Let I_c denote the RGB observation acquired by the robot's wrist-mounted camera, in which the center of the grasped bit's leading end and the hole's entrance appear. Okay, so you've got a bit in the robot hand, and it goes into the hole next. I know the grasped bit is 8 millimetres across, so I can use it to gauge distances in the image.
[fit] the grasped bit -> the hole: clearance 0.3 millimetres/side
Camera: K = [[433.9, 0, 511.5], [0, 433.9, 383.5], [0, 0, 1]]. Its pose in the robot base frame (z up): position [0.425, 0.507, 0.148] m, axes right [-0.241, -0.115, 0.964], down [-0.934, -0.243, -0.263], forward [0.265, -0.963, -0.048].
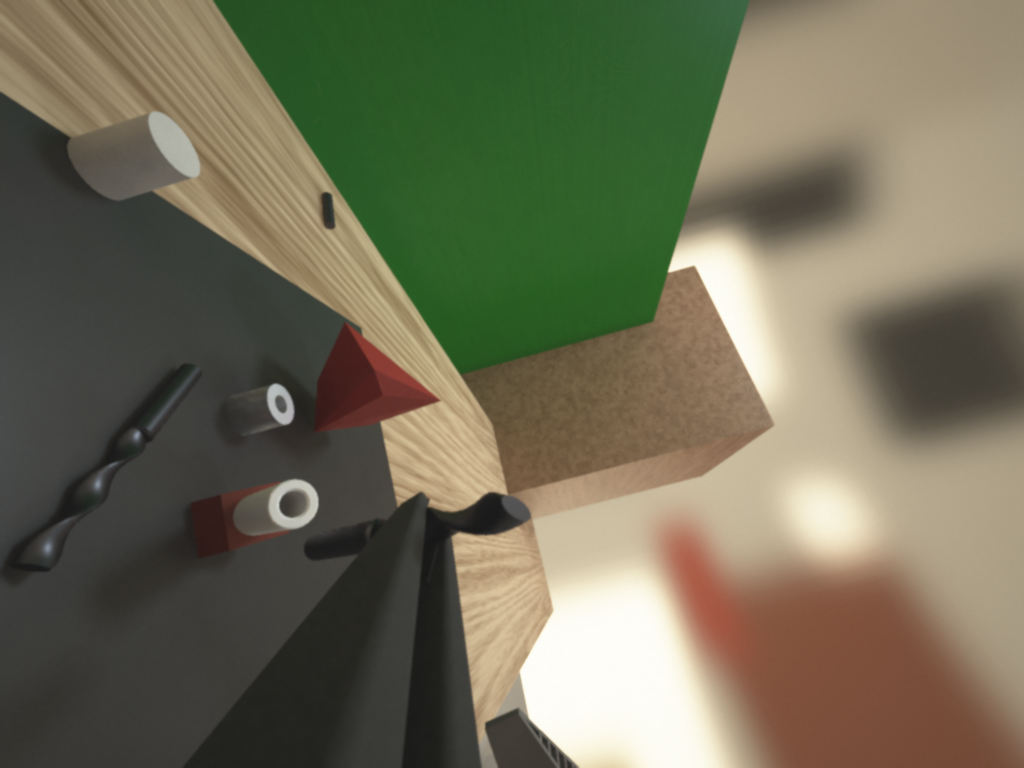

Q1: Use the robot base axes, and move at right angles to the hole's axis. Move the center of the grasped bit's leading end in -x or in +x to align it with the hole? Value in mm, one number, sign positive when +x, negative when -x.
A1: 14.2
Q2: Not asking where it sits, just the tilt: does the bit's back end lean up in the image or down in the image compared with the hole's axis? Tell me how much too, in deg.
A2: up, 2 deg
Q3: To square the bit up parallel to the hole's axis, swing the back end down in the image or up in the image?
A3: down
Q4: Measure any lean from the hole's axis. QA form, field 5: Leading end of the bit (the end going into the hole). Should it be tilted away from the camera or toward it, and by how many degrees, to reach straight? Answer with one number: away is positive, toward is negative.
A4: 2°
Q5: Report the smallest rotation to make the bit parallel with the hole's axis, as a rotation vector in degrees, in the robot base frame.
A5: [-2, -2, 1]
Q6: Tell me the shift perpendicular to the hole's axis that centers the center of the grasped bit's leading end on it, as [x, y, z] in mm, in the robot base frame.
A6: [14.2, 2.4, -0.5]
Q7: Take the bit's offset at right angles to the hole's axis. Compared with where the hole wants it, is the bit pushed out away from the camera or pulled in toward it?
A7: Pushed out
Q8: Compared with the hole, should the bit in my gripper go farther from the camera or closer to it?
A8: It should go closer to the camera.
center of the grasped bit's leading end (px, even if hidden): (316, 546)
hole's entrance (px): (294, 503)
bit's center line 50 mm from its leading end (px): (407, 529)
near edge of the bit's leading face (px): (305, 549)
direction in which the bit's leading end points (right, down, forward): [-0.71, 0.32, 0.63]
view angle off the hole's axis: 19 deg
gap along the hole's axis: 9.6 mm
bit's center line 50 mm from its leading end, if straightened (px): (400, 540)
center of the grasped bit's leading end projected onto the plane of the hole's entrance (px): (304, 547)
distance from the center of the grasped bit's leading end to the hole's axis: 14.4 mm
